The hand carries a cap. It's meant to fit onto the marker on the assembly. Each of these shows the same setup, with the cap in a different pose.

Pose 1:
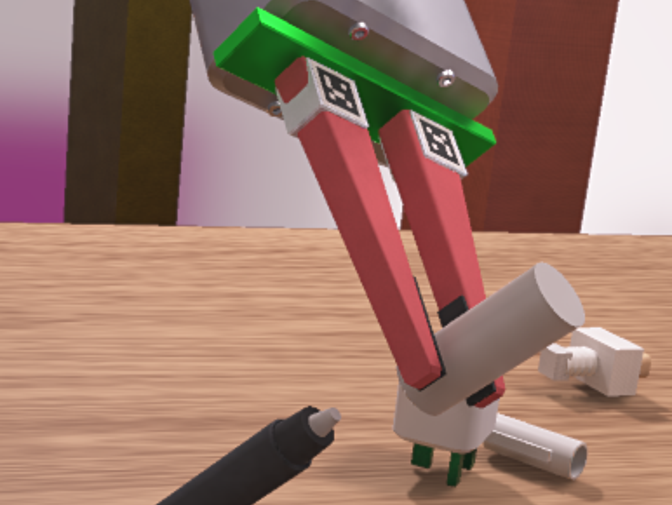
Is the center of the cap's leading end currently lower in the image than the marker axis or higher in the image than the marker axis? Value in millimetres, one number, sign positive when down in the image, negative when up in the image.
5.8
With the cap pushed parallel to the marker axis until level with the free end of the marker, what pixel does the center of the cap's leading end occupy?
[342, 437]
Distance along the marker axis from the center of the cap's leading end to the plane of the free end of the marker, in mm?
26.7 mm

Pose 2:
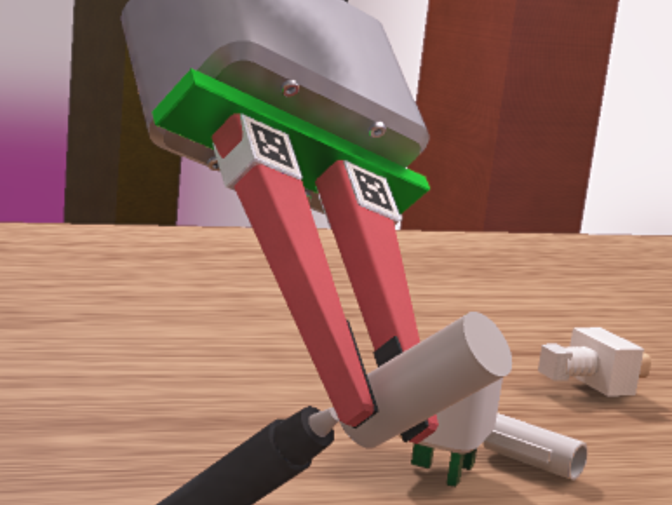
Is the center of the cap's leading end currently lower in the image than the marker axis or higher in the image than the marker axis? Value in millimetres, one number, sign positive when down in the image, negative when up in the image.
4.1
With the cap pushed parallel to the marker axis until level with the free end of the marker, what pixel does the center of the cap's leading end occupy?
[340, 430]
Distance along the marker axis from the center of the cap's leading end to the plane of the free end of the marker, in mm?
6.5 mm

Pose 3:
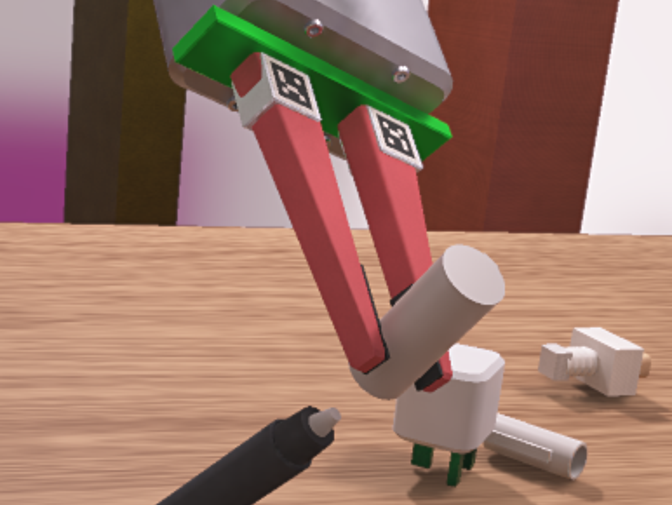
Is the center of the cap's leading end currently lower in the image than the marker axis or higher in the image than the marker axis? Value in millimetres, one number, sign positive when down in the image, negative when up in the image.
-2.7
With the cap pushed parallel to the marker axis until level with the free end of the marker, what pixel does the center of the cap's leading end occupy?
[332, 402]
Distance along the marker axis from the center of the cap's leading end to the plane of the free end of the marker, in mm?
15.8 mm

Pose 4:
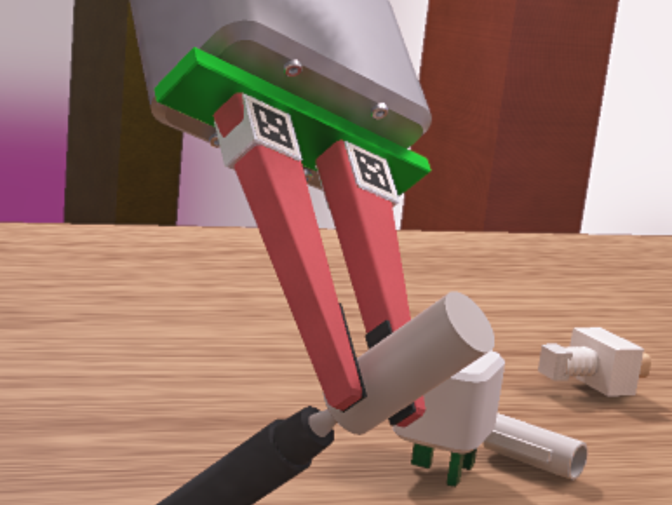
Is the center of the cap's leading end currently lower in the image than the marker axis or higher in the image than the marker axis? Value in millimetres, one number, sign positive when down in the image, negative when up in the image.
0.0
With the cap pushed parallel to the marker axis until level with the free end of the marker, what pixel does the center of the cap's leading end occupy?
[335, 413]
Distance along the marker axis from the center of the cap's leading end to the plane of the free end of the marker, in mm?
4.0 mm

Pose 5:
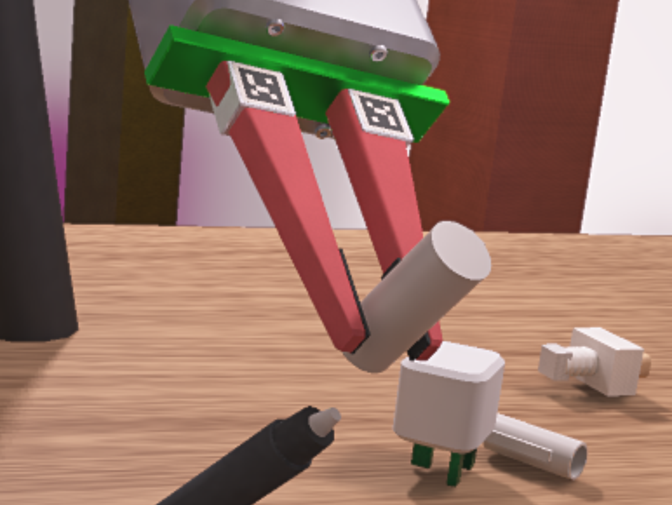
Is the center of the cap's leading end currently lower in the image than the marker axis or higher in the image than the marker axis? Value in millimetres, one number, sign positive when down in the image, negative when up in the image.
-9.9
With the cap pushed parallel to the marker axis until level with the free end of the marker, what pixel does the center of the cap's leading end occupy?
[326, 372]
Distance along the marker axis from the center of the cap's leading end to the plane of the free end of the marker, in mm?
13.6 mm
